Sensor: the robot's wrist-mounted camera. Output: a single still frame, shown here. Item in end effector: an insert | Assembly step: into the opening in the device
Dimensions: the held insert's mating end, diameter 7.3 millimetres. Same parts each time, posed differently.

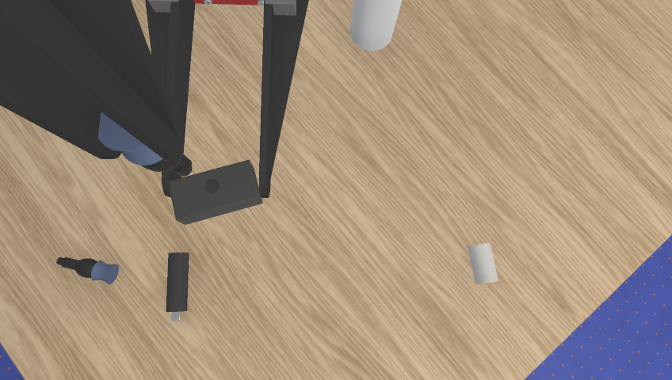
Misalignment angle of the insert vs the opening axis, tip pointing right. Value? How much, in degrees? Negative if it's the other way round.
2

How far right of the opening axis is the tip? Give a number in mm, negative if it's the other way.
-6

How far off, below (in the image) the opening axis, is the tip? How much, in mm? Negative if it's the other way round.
-1

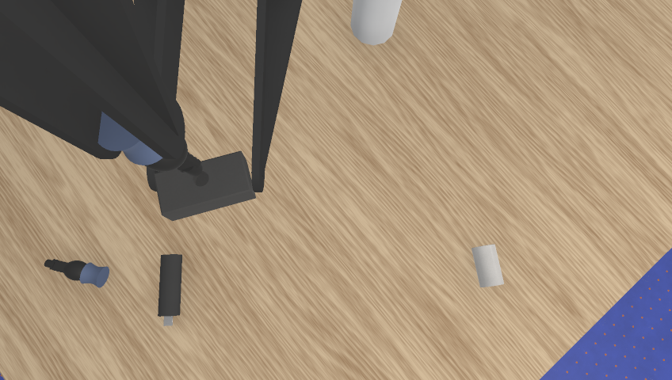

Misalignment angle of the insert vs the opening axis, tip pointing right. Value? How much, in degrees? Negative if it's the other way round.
9

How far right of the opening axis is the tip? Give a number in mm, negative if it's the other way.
0

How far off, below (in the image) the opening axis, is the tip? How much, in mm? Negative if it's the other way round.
-1

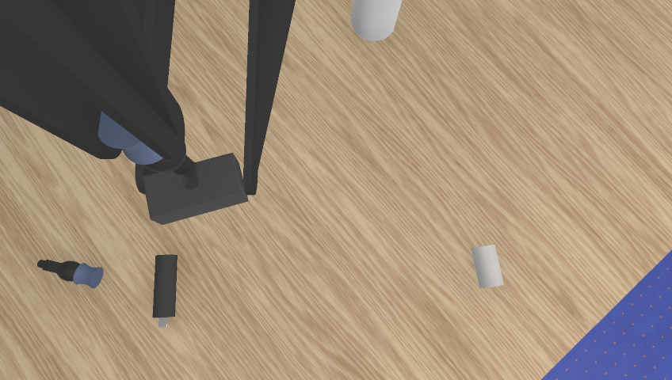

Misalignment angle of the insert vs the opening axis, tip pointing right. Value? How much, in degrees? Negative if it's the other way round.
5

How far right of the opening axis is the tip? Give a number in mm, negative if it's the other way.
1

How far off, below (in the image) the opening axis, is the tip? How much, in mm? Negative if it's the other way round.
-3

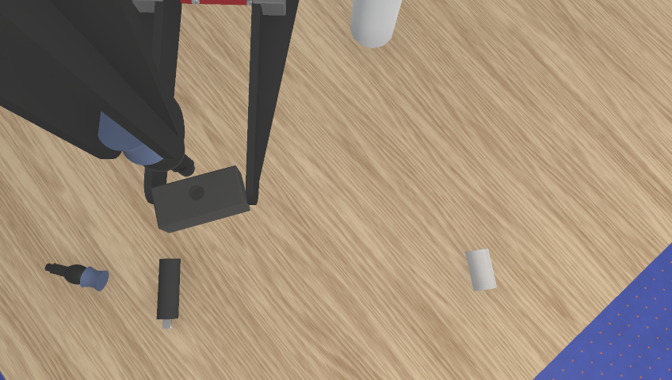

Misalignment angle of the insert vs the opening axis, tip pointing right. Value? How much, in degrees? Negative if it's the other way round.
4

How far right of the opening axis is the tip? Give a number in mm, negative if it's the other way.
1

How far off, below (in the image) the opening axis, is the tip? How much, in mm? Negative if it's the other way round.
-7

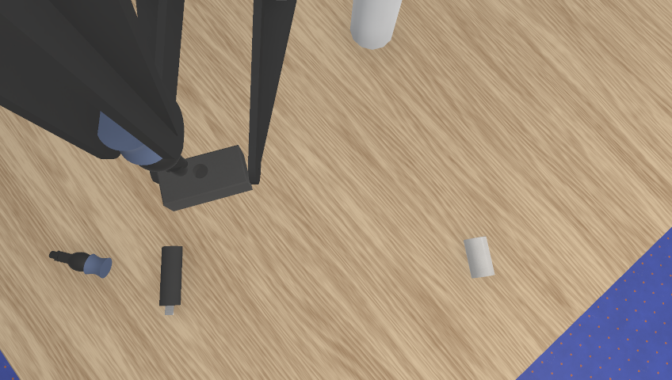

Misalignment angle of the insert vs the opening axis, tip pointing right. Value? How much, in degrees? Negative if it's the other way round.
0

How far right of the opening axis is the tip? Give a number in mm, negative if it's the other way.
-3

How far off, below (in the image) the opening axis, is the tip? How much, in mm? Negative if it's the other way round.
6

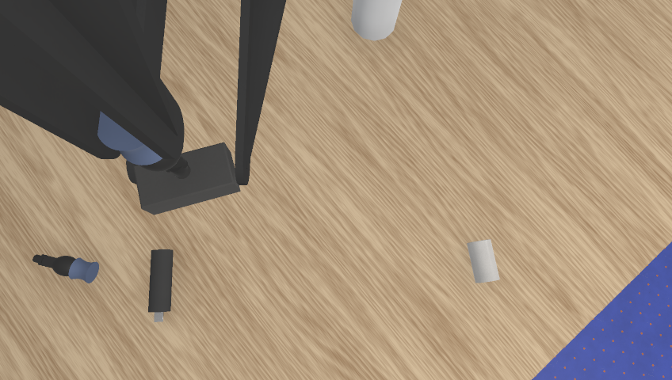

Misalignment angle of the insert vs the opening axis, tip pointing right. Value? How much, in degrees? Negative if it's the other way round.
0

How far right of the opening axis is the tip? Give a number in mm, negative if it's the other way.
0

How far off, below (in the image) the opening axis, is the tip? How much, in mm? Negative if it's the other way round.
0

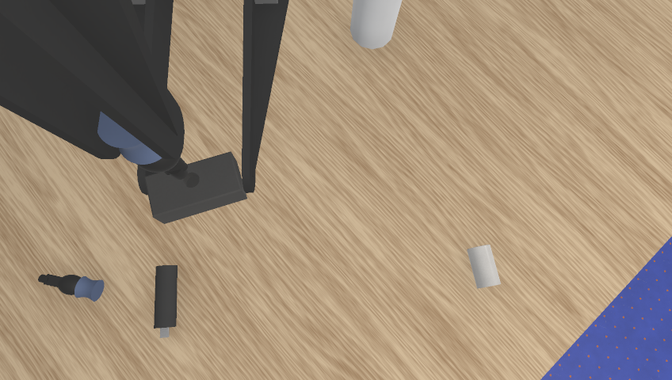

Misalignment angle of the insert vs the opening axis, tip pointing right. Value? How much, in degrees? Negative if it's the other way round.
0

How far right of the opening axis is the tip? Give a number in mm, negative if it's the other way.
-2

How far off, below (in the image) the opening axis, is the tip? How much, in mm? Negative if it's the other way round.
0
